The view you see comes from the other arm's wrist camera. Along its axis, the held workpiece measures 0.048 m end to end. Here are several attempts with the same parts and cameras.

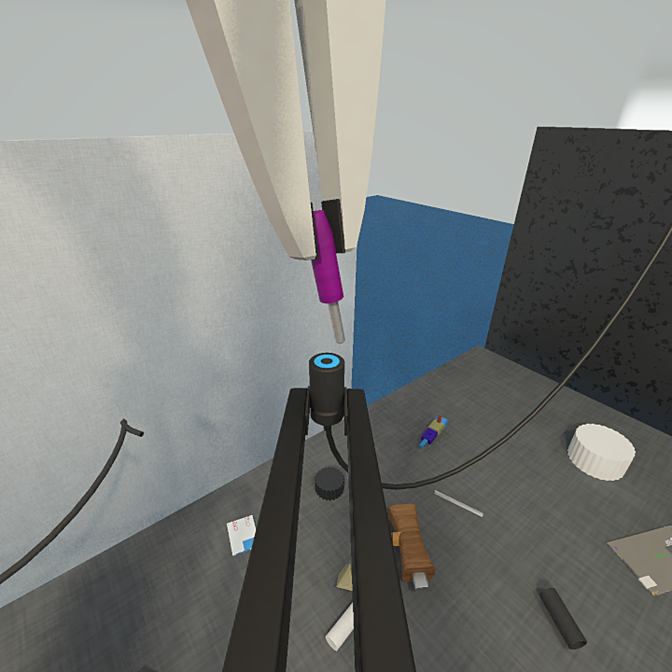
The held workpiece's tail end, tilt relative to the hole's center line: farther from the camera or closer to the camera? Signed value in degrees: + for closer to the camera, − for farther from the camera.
2
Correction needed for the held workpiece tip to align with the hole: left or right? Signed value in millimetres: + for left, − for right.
5
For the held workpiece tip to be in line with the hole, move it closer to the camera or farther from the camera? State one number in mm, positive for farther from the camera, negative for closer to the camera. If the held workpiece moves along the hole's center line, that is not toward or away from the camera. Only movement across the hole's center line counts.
-2
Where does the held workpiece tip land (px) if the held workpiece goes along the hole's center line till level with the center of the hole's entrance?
(339, 358)
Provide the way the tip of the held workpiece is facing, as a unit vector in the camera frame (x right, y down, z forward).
[0.18, 0.86, 0.48]

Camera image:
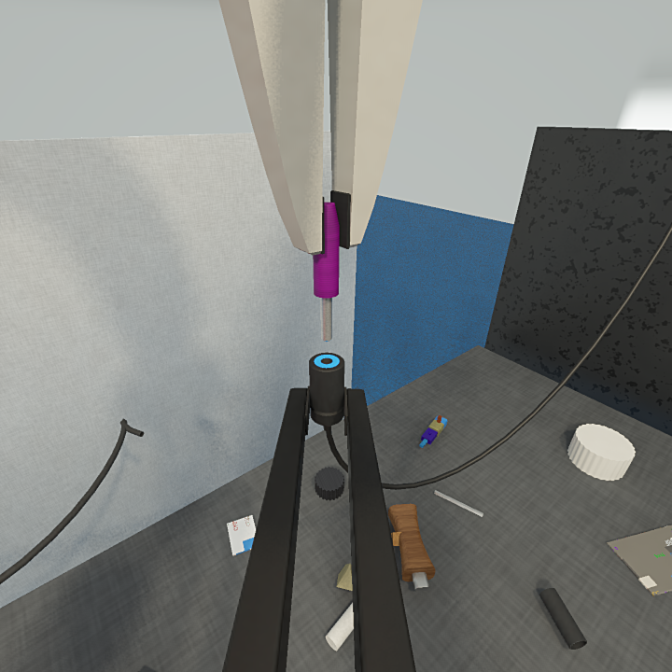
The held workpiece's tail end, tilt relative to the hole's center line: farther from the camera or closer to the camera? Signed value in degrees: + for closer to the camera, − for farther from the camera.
0
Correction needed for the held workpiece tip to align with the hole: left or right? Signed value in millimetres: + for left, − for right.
0
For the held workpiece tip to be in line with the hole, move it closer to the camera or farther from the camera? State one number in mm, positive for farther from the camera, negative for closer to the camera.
0
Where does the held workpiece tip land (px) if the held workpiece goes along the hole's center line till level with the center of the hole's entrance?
(326, 361)
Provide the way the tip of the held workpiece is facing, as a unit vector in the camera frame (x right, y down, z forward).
[0.00, 0.89, 0.47]

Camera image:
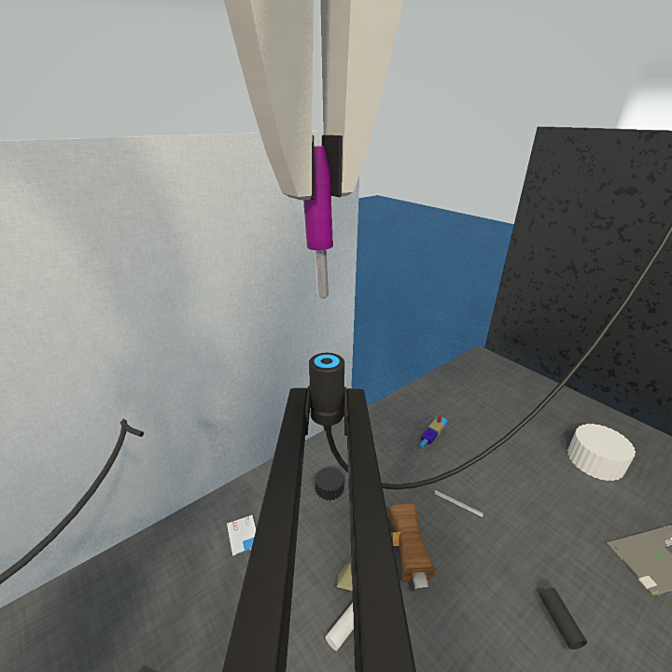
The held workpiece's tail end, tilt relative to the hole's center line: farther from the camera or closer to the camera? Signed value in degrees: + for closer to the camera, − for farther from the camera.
2
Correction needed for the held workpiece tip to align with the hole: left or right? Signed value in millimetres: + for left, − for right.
-1
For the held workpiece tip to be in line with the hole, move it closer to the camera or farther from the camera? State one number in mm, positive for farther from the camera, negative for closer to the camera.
-3
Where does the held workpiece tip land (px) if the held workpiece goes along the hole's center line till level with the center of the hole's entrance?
(323, 357)
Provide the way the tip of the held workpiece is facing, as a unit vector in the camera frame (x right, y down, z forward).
[0.05, 0.87, 0.49]

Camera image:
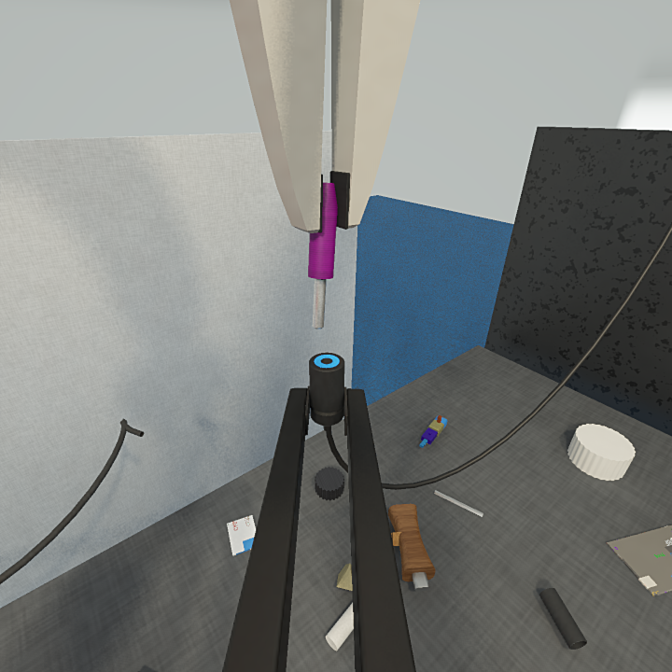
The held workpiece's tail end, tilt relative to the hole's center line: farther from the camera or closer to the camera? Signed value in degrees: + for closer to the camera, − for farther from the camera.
-10
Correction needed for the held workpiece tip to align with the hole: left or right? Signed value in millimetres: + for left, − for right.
-3
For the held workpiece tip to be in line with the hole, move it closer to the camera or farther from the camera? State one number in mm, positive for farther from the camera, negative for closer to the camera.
2
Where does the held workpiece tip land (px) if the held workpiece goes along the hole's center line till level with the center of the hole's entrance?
(318, 364)
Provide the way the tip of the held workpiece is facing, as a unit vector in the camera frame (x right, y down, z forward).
[-0.06, 0.95, 0.31]

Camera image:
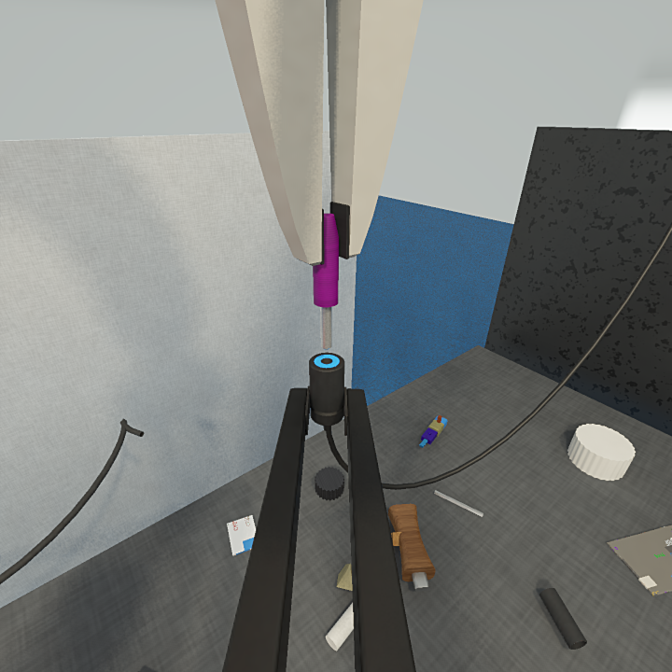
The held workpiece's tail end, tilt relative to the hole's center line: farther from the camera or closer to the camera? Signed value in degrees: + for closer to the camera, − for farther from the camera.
0
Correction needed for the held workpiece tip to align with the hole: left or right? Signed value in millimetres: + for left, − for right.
0
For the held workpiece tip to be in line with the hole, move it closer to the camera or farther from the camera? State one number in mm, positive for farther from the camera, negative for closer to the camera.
0
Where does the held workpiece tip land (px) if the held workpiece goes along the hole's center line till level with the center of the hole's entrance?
(326, 361)
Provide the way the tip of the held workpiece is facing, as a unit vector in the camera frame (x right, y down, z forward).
[0.01, 0.89, 0.46]

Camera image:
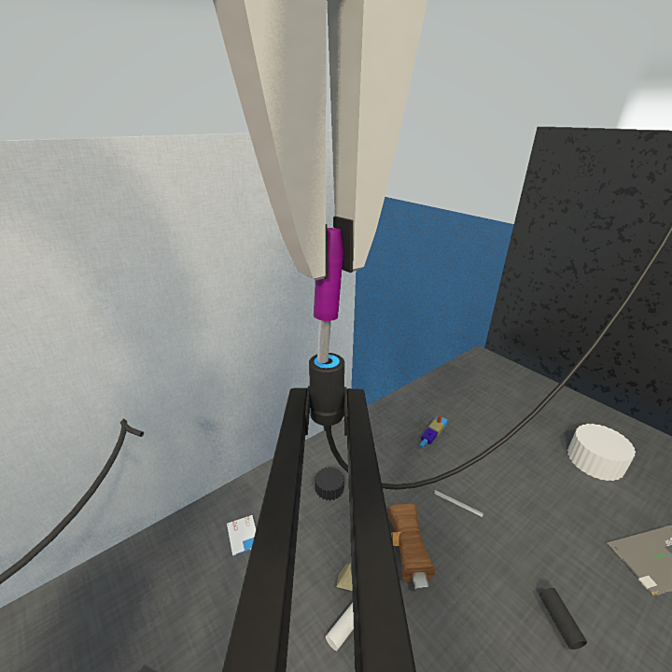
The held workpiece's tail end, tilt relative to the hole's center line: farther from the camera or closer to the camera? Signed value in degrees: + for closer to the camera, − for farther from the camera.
-2
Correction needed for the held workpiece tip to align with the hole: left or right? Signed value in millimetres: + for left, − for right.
-2
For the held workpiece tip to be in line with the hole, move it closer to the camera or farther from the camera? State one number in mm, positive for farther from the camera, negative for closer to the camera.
3
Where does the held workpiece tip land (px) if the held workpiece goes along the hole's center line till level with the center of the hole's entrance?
(322, 365)
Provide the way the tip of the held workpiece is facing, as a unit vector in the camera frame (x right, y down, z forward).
[-0.07, 0.90, 0.42]

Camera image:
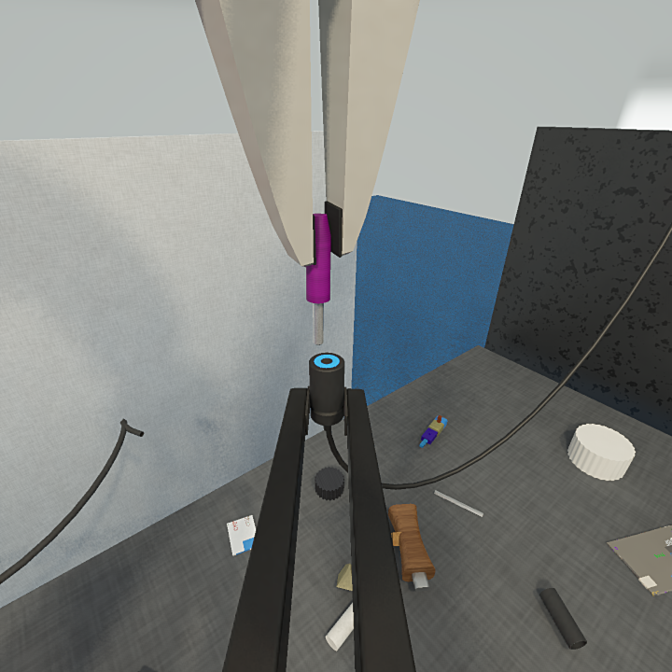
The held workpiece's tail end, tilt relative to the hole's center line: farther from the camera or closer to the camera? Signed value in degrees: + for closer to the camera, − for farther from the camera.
-2
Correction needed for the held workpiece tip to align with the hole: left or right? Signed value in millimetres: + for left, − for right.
-3
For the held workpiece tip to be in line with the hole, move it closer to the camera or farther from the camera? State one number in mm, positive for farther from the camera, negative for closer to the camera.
-5
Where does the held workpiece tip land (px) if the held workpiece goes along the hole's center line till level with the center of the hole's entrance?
(318, 354)
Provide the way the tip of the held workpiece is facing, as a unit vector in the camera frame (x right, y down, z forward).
[-0.01, 0.90, 0.43]
